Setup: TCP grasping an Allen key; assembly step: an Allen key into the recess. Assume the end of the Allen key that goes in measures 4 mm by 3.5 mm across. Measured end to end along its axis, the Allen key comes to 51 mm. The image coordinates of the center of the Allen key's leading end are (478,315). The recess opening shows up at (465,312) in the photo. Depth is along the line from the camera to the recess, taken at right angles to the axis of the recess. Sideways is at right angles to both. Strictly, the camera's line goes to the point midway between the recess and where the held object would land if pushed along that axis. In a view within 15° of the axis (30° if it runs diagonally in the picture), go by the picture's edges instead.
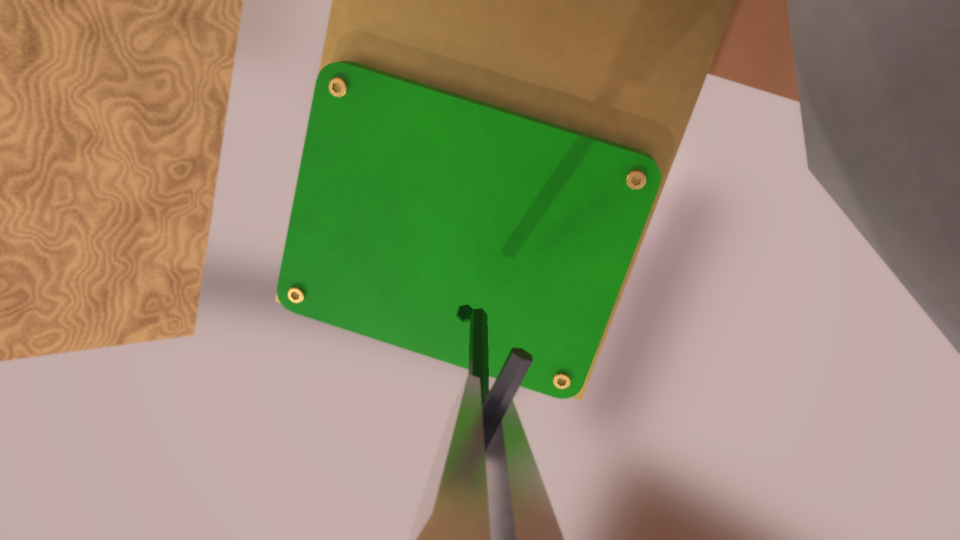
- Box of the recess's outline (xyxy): [457, 305, 473, 320]
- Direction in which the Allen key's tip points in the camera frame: [0.00, -0.36, 0.93]
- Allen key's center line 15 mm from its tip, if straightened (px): (468,342)
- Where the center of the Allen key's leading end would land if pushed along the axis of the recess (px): (485,296)
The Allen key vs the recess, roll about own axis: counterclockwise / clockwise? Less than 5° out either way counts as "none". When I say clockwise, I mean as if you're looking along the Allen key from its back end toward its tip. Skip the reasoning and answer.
Clockwise
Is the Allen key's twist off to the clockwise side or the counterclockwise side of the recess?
clockwise
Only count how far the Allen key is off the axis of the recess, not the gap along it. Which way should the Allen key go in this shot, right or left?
It should go left.
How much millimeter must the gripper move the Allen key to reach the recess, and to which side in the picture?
3.1 mm to the left
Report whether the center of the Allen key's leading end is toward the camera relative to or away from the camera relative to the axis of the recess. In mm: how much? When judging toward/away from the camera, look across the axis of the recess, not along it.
6.2 mm toward
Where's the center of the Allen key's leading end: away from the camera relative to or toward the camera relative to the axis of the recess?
Toward
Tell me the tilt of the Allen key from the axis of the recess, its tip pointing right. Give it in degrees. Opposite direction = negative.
-8.4
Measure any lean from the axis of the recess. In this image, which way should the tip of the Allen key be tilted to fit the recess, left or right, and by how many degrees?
Right, 8.4 degrees
